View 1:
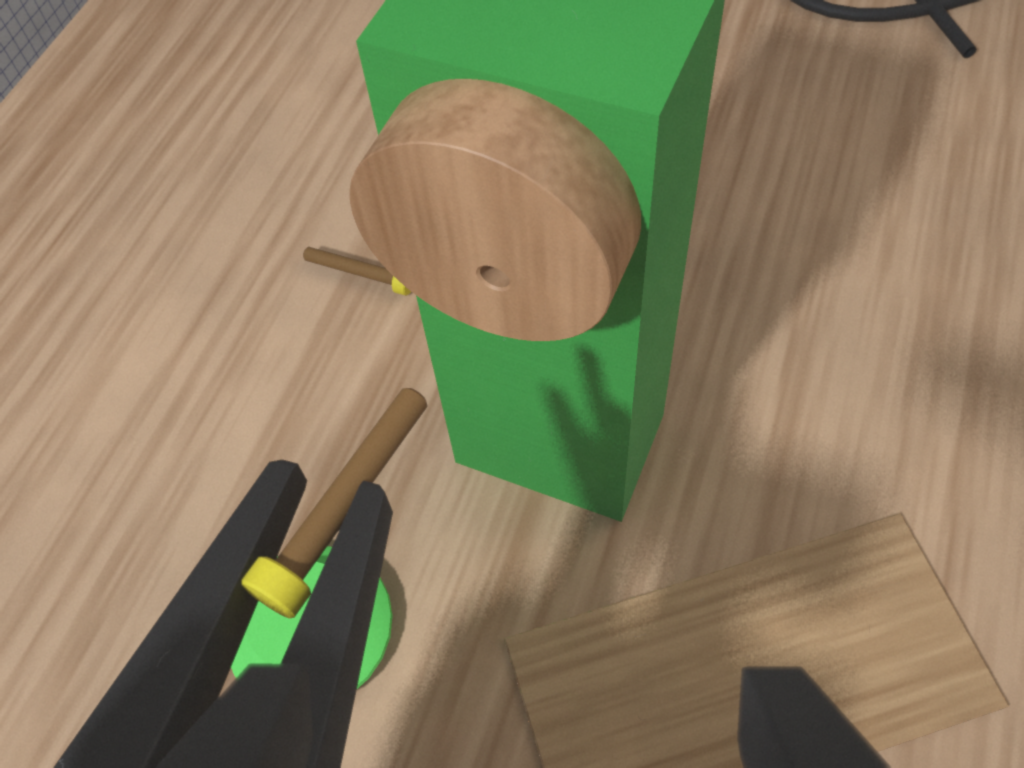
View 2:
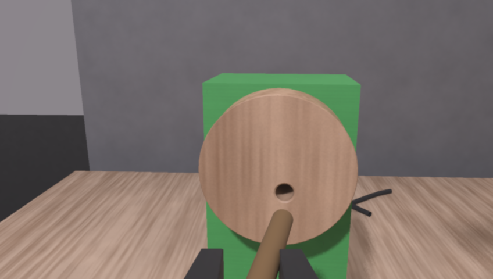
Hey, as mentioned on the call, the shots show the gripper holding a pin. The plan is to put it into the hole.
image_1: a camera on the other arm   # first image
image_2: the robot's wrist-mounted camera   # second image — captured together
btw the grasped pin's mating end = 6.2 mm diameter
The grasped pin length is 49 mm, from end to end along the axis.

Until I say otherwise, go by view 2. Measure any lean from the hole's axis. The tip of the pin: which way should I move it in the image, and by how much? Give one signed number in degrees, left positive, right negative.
7.4°
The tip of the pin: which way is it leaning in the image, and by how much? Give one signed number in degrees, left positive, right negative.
-7.4°
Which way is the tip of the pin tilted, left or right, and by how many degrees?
Right, 7.4 degrees
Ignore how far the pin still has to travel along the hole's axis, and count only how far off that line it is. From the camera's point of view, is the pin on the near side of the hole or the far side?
The near side.
